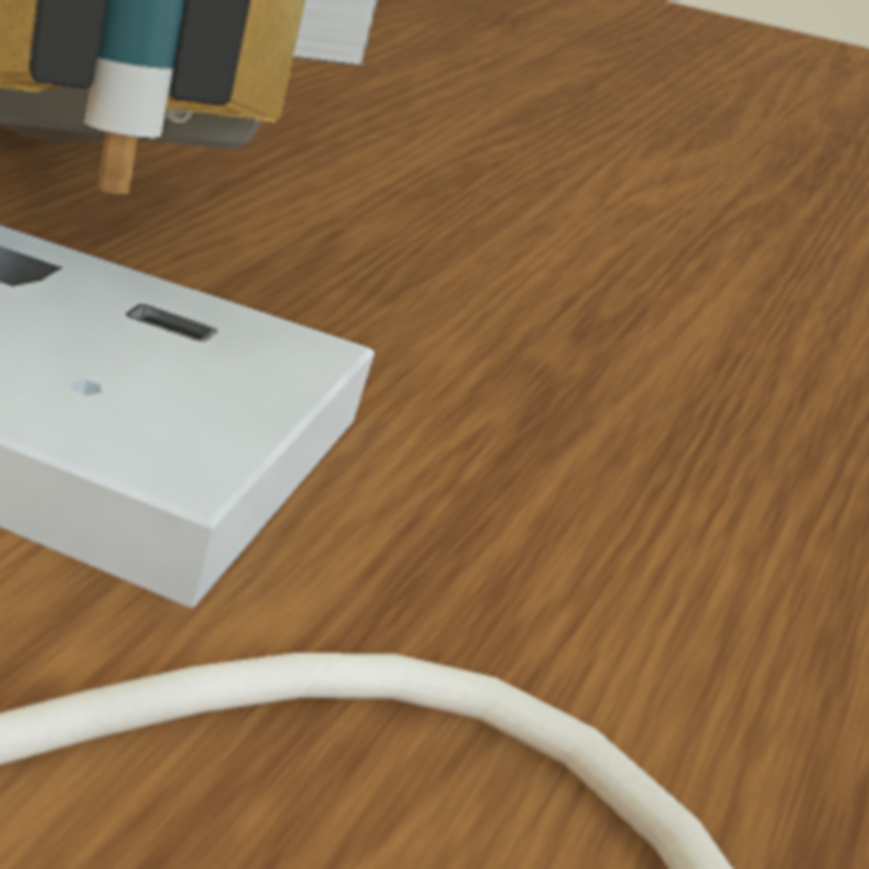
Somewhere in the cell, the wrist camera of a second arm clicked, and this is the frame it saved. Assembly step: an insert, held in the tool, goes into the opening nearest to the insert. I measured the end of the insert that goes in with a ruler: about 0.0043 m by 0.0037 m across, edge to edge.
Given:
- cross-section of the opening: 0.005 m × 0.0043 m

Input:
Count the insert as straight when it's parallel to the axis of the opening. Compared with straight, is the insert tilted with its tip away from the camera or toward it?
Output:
It's tilted with its tip toward the camera.
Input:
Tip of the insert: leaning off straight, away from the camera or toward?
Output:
Toward
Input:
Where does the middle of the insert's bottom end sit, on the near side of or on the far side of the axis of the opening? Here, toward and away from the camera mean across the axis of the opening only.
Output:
far side
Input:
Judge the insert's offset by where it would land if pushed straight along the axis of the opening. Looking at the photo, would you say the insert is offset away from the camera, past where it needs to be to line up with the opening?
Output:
Yes
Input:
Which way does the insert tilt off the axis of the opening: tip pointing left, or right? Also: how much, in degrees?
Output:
0°
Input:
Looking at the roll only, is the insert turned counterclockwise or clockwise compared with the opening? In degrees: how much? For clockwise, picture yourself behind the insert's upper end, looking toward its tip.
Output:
Hard to tell from this view: somewhere between 8° counterclockwise and 40° counterclockwise. I'd look again from closer, or from another side.
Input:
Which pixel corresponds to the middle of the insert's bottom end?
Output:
(112,190)
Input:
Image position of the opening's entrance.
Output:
(86,387)
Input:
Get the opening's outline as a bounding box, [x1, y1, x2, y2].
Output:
[71, 379, 101, 395]
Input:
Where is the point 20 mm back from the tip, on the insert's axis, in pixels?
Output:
(139,26)
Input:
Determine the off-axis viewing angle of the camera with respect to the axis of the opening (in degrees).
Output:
63°
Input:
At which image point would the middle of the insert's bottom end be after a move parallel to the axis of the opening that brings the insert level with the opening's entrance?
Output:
(83,372)
